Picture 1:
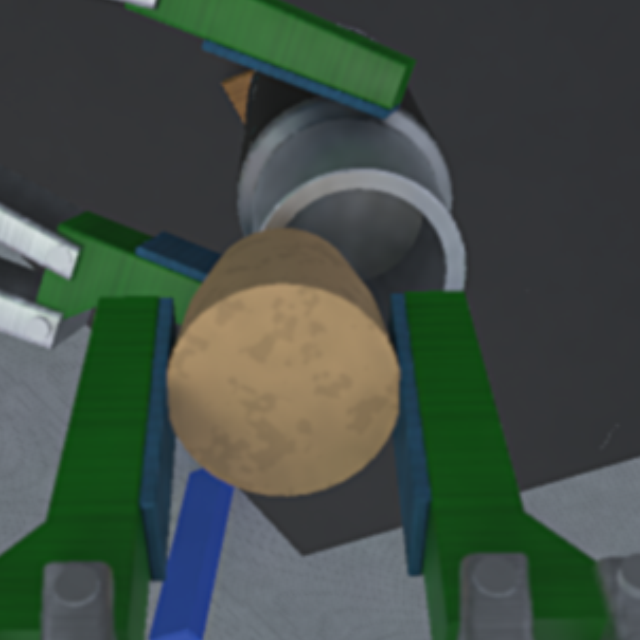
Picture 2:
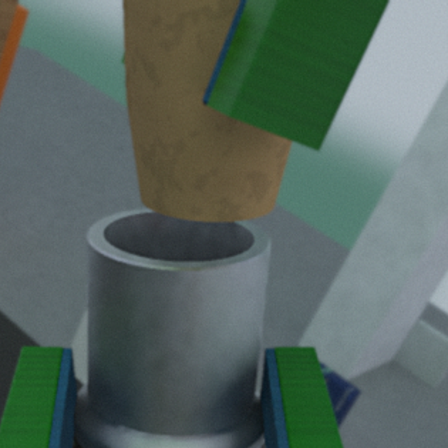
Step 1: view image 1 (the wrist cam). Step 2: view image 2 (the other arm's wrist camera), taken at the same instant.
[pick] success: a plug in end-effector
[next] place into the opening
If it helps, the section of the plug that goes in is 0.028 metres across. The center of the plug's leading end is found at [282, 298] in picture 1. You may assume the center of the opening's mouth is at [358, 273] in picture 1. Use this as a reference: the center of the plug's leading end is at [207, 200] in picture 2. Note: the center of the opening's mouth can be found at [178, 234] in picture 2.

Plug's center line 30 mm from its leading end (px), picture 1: [283, 385]
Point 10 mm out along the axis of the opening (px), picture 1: [362, 296]
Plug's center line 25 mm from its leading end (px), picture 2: [217, 42]
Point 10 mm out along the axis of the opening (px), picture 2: [181, 181]
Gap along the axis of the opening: 10.1 mm
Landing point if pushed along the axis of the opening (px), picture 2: [203, 257]
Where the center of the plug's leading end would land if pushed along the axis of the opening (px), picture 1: [281, 274]
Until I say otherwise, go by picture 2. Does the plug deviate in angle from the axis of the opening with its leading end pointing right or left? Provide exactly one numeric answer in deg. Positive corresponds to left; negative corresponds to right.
0
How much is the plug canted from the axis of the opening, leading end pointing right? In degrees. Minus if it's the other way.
0
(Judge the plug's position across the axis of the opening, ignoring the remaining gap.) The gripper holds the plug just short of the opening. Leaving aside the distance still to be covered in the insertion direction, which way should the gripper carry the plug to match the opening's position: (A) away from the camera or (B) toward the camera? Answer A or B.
A
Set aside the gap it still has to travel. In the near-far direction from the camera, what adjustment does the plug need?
Move it farther from the camera.
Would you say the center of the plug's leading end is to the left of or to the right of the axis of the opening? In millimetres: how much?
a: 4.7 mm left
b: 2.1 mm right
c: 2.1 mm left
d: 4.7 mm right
d
